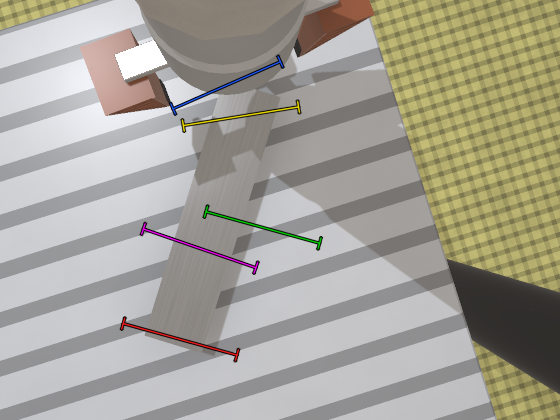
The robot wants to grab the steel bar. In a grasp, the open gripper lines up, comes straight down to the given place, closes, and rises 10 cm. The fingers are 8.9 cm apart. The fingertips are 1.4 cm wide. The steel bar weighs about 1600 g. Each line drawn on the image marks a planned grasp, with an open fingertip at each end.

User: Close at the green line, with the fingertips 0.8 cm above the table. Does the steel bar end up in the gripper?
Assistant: No
